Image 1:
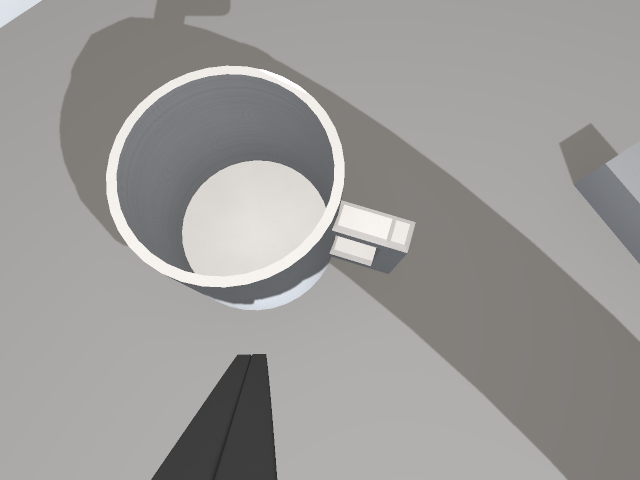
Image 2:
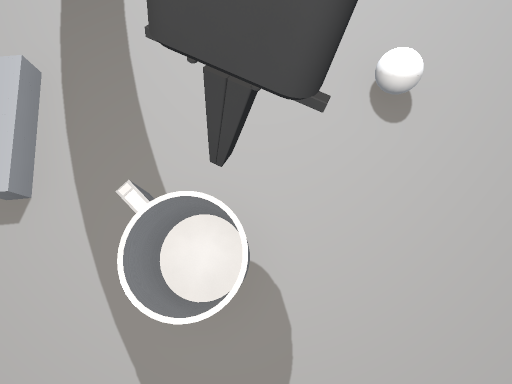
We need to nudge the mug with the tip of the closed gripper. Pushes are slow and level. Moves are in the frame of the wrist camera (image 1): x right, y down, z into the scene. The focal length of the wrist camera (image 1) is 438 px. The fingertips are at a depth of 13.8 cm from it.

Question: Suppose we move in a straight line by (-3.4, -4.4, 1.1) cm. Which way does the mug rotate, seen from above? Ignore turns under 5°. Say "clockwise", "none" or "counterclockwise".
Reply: clockwise

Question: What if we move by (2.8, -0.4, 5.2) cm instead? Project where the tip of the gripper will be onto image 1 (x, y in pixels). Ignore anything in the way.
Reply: (335, 329)

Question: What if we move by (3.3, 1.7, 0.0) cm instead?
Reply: (358, 429)

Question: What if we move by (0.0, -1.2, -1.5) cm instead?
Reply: (245, 350)

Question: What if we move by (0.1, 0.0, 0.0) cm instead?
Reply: (255, 376)

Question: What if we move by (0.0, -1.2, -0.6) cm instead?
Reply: (250, 343)

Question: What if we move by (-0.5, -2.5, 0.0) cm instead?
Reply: (237, 295)

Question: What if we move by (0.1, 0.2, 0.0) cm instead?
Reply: (255, 382)

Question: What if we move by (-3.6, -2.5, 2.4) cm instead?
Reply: (165, 287)
